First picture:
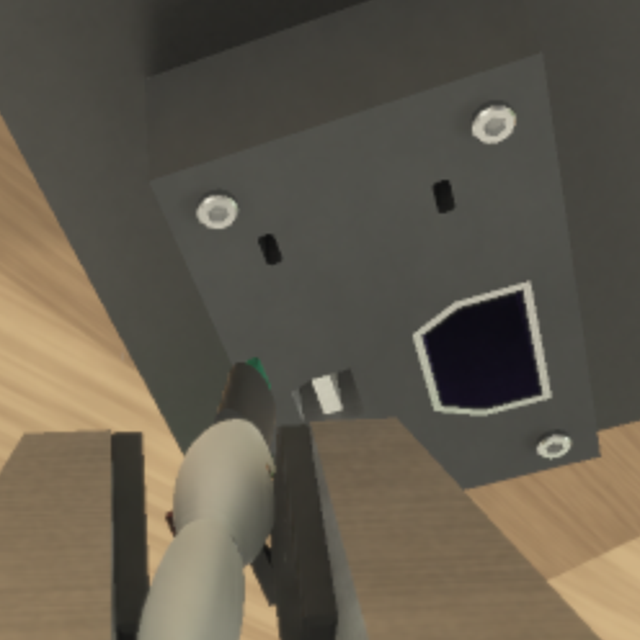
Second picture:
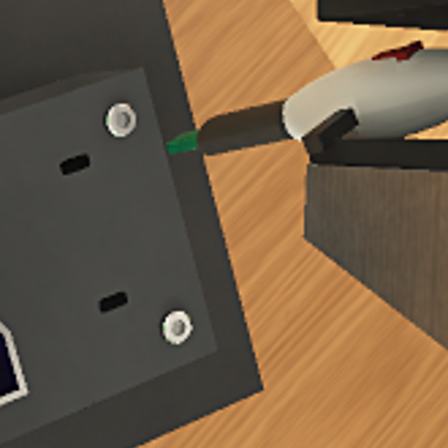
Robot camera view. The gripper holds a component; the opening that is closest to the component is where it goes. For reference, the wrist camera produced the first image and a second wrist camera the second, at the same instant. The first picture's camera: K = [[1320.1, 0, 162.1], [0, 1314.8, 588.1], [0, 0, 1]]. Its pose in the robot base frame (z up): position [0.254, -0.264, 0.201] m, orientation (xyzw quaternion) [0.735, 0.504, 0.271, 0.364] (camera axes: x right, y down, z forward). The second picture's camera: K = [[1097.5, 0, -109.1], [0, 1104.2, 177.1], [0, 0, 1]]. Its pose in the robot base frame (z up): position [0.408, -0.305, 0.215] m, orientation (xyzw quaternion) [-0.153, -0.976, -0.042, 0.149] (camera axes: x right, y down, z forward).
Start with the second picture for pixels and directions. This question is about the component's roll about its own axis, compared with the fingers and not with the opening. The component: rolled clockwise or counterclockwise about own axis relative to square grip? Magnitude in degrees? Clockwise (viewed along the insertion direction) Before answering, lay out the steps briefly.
Across its leading end, its midline runs from (174, 138) to (178, 149)
Square in the fingers, that would run from (175, 137) to (176, 149)
So it's rolled about 22° counterclockwise
Answer: 22° counterclockwise
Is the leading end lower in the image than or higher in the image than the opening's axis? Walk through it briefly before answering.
Leading end at (176, 143), opening at (75, 164)
Gap along the axis ≈ 20.4 mm
Pushed straight in, it lands at (88, 142)
Its miss has a component of 22.3 px up in the image
Scale that way ≈ 7.87 px/mm
Offset = 22.3 / 7.87 = 2.8 mm
Answer: Higher
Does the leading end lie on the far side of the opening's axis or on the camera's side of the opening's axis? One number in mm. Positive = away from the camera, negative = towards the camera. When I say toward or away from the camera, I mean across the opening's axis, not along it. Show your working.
The second picture: leading end at (176, 143), opening at (75, 164)
The first picture: leading end at (259, 374), opening at (270, 249)
Let g be the gap along the axis, d the offset away from the second picture's camera, and s the offset downward in the second picture
s ≈ -2.8 mm
In the second picture it looks 10.8 mm out along the axis: 0.46 g + 0.89 d + 0.02 s = 10.8
In the first picture it looks 11.5 mm out along the axis: 0.64 g - 0.76 d + 0.12 s = 11.5
Solving: g = 20.4 mm, d = 1.6 mm
Answer: 1.6
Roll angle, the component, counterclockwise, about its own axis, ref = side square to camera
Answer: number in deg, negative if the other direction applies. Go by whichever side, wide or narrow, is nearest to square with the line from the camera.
13
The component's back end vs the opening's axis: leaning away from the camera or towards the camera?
Away
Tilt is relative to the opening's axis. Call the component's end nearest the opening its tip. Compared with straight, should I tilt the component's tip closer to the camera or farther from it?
Farther from the camera.
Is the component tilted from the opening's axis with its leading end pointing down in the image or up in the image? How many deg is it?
11° down
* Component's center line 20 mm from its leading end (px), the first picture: (232, 473)
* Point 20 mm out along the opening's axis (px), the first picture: (286, 383)
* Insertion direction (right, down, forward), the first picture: [-0.03, -0.81, 0.59]
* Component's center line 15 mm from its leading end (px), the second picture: (297, 116)
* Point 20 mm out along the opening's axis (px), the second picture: (159, 169)
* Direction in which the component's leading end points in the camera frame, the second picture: [-0.61, 0.16, 0.78]
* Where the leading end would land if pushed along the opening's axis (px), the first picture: (244, 237)
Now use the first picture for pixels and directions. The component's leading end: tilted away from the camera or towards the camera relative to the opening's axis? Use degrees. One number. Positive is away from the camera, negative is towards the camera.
21
